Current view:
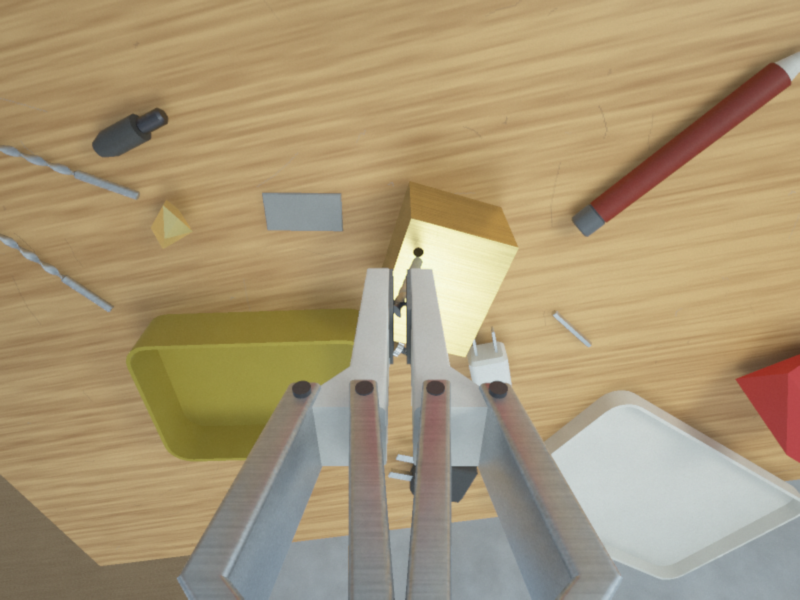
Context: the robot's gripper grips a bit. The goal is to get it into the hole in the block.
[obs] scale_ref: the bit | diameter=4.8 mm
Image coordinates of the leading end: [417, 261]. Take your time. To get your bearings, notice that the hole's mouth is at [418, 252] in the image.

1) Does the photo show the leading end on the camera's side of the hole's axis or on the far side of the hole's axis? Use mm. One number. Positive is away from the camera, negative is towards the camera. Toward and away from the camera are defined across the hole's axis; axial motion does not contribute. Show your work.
Leading end at [417, 261], hole at [418, 252]
Gap along the axis ≈ 6.7 mm
Pushed straight in, it lands at [417, 254]
Its miss has a component of 2.3 px away from the camera
Scale that way ≈ 1.86 px/mm
Offset = 2.3 / 1.86 = 1.2 mm
=> +1.2
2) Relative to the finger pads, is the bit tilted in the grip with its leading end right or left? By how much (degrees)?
right, 8°
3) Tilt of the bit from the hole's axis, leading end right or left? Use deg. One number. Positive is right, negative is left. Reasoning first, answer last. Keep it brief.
Leading end at [417, 261]
50 mm back along its center line: [404, 294]
If it were straight, that would be at [422, 327]
The difference has a component of 15.2 px left
At about 2.69 px/mm, that's 15.2 / 2.69 = 5.7 mm
Its rear end leans asin(5.7 / 50) = 7° that way, so its leading end points right
=> +7
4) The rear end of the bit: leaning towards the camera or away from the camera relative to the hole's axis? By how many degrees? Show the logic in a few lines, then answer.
Leading end at [417, 261]
50 mm back along its center line: [404, 294]
If it were straight, that would be at [422, 327]
The difference has a component of 31.1 px towards the camera
At about 2.19 px/mm, that's 31.1 / 2.19 = 14.2 mm
Its rear end leans asin(14.2 / 50) = 16° that way, so its leading end points away from the camera
=> towards, 16°
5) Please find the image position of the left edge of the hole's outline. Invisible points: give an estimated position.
[412, 252]
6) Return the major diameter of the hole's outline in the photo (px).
12 px
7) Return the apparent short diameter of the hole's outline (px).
10 px
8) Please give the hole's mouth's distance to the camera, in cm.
23.2 cm
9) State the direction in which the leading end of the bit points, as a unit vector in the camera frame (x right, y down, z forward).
[0.13, -0.31, 0.94]
